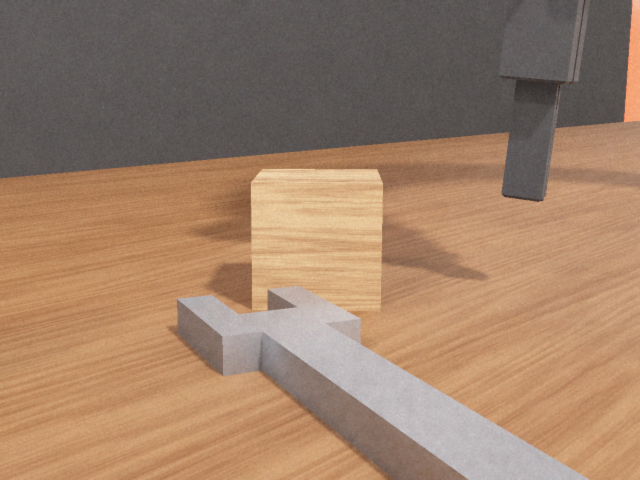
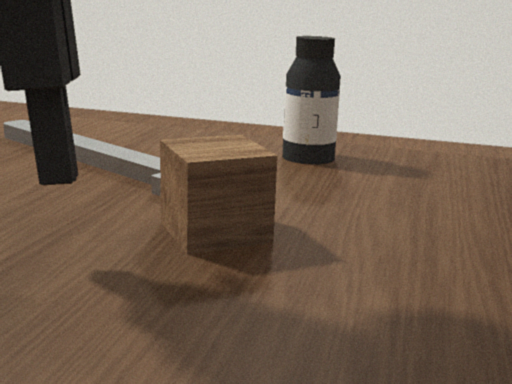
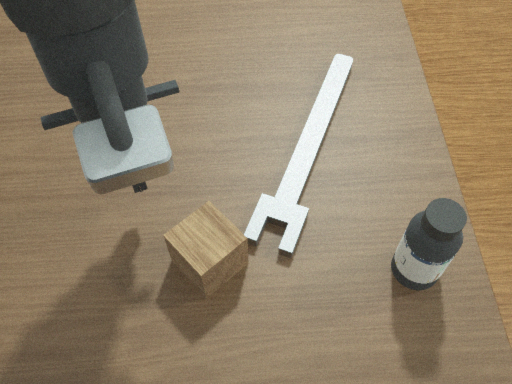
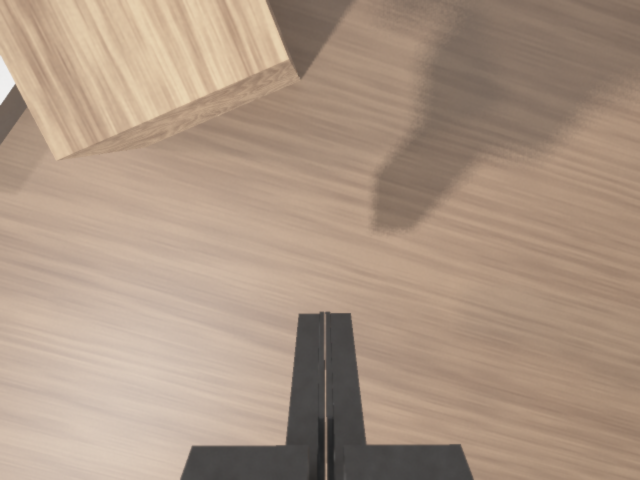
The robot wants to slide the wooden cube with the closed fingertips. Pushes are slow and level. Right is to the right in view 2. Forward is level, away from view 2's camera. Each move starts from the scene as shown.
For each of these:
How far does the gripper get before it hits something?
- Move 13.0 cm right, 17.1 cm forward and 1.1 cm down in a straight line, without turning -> About 5.4 cm
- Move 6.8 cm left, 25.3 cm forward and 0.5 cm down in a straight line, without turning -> All the way
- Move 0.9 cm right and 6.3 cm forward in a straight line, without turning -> All the way
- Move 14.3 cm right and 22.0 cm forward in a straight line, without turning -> About 5.8 cm
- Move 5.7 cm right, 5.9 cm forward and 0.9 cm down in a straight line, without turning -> About 5.2 cm
